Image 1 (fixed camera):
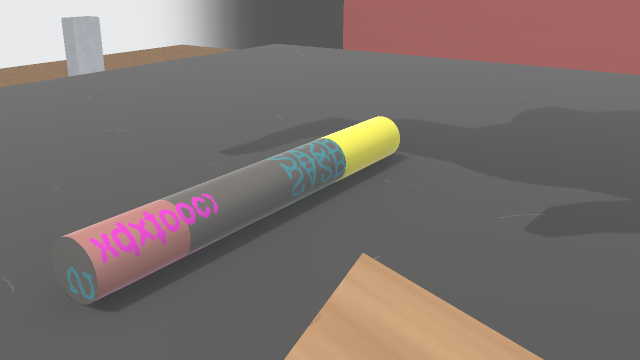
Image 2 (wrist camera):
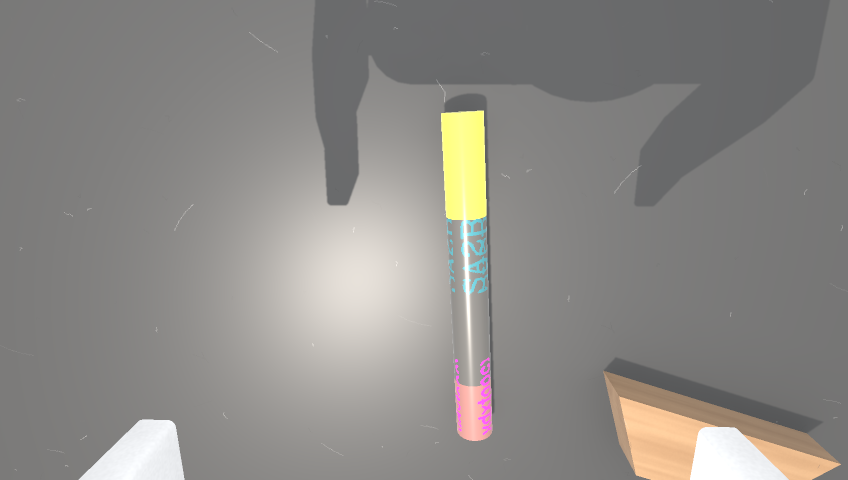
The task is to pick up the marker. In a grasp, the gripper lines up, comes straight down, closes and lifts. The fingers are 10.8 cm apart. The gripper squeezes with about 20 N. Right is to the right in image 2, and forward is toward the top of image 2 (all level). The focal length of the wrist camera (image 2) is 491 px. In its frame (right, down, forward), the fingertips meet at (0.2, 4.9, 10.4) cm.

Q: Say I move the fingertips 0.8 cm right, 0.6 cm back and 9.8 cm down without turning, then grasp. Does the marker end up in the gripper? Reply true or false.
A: false

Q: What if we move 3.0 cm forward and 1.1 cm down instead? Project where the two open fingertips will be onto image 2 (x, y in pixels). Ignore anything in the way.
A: (189, 314) and (685, 318)

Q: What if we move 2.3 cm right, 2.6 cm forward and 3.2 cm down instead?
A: (316, 294) and (734, 297)

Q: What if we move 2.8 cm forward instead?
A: (162, 346) and (712, 351)
